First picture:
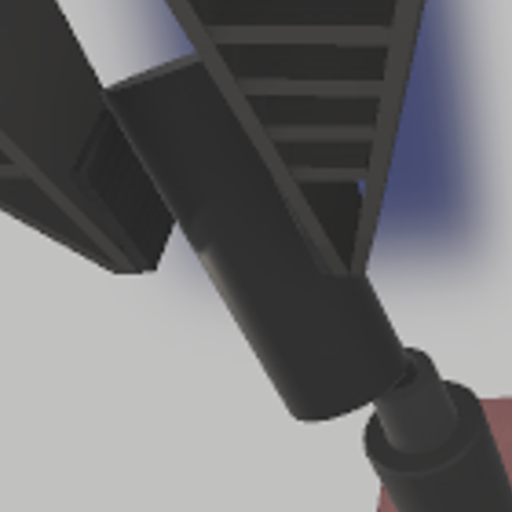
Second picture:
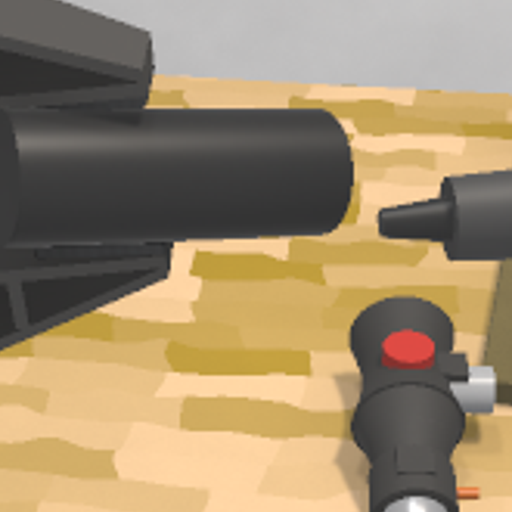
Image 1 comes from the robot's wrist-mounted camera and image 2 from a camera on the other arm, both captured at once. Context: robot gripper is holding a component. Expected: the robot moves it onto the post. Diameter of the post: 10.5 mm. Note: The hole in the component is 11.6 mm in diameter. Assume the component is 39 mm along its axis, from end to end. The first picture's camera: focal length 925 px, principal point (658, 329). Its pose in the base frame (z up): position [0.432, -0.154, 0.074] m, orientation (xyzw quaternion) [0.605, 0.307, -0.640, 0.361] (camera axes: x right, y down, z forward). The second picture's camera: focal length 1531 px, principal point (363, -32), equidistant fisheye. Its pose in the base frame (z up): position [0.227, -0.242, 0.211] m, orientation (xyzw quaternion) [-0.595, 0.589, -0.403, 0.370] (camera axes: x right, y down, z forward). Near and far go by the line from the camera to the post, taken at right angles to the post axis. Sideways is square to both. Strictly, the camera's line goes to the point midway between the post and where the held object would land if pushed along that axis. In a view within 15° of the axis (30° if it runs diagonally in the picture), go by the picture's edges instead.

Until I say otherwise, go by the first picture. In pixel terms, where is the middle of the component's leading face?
(350, 385)
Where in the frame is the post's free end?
(382, 336)
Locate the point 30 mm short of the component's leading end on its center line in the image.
(221, 148)
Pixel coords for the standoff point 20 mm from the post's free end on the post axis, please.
(328, 218)
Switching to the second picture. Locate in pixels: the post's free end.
(380, 223)
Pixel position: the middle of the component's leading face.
(322, 171)
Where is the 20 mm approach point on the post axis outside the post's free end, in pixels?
(196, 233)
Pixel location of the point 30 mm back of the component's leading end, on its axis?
(77, 176)
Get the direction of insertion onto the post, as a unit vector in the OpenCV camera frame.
[0.98, -0.03, 0.18]
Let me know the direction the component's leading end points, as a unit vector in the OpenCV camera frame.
[0.85, 0.04, 0.52]
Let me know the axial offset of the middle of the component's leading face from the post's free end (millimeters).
4.5 mm
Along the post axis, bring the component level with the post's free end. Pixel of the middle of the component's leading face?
(361, 169)
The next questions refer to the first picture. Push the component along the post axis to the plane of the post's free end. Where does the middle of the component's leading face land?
(362, 408)
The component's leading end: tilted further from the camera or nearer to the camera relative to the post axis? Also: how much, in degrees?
nearer, 21 degrees
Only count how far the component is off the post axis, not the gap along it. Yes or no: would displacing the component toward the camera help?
No
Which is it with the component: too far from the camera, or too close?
Too close to the camera, 10.4 mm.
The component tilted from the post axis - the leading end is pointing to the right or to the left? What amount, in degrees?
right, 1 degree
